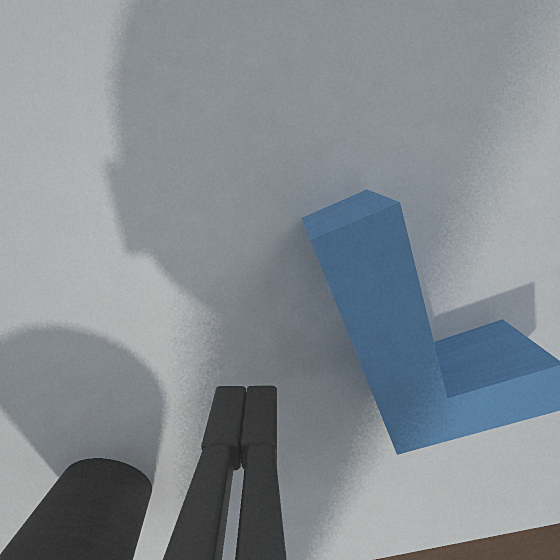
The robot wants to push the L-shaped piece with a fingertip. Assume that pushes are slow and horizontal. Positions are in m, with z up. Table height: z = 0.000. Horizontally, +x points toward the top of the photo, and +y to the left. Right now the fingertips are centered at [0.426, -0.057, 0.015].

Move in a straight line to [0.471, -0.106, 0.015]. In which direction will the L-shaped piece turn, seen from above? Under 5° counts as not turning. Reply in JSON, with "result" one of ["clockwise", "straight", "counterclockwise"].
{"result": "clockwise"}

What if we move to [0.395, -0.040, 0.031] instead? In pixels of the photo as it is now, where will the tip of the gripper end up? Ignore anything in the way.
[198, 501]
